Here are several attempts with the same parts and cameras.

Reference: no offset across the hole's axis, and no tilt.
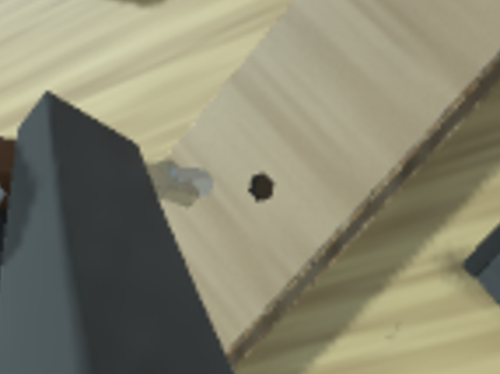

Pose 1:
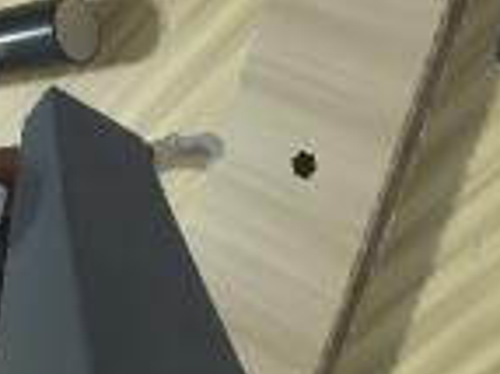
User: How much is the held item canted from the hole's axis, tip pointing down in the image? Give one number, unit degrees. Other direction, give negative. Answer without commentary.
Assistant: -5
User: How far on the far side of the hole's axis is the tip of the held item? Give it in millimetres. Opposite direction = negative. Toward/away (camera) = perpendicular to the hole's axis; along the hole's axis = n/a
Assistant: -0.5
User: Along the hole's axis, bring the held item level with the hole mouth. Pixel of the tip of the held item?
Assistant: (306, 147)

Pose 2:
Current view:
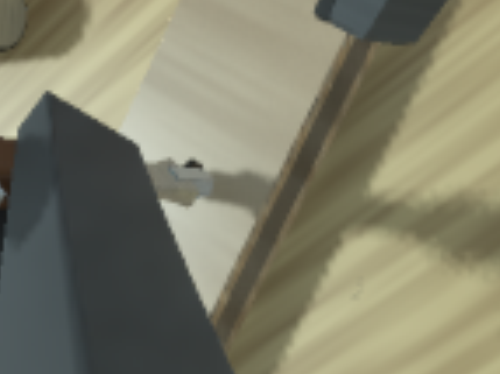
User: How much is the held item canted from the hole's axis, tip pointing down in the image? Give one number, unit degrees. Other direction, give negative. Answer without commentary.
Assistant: -5
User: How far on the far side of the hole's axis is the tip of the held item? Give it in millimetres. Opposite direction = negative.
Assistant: -2.7
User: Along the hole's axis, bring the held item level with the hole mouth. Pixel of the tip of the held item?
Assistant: (204, 184)

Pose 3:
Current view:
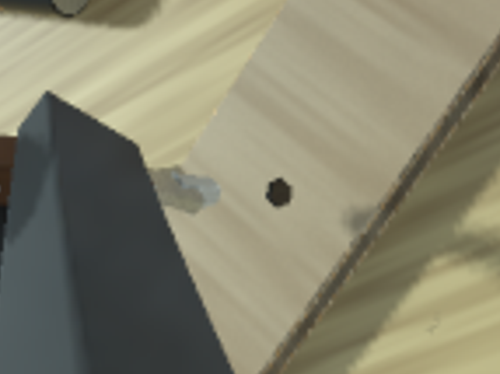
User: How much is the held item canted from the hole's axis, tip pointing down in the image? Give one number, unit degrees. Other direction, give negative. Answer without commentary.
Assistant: 4
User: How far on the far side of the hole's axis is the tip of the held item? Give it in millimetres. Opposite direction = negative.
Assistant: 3.7
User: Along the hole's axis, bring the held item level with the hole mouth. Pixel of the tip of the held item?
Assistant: (257, 192)

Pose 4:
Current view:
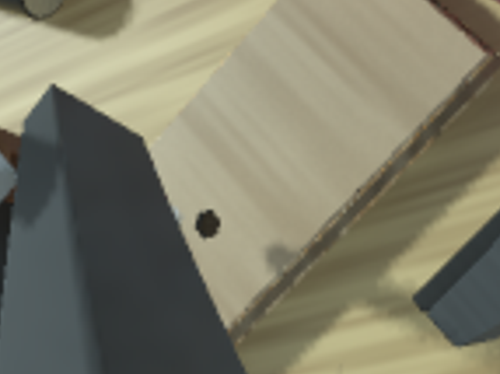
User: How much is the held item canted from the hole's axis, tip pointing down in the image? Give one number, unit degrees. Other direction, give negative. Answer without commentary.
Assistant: 6
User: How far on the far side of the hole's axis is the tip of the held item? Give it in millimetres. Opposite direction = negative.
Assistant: 0.0
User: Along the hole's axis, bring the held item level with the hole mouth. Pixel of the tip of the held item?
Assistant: (207, 224)

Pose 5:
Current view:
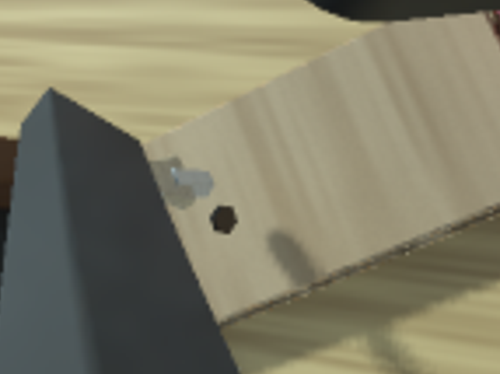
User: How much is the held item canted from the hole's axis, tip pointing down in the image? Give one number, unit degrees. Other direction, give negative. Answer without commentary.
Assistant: -5
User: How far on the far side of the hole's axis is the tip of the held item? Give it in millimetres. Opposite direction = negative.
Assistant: -0.2
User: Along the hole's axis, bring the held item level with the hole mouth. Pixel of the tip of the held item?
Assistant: (230, 189)

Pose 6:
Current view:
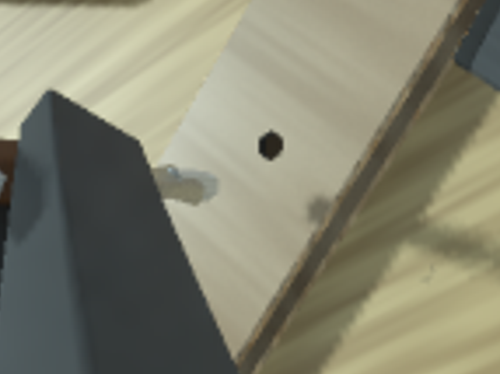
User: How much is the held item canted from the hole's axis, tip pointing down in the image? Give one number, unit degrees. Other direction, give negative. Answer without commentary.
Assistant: -2
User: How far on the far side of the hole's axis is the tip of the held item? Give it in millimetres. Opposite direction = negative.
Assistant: 2.6
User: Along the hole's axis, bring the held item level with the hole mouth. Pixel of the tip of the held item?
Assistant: (248, 192)

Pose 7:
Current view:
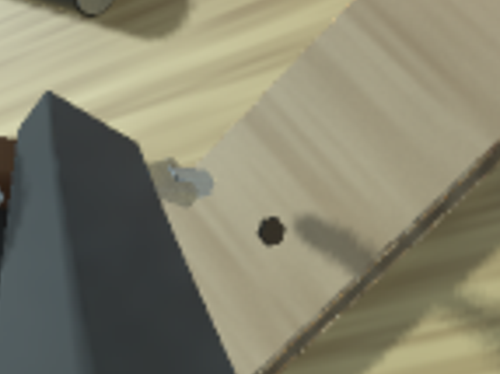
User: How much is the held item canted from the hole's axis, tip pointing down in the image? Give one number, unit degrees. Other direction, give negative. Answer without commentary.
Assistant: -6
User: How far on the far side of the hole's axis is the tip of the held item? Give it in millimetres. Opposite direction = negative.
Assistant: 7.1
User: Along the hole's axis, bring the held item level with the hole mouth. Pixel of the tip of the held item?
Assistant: (236, 192)
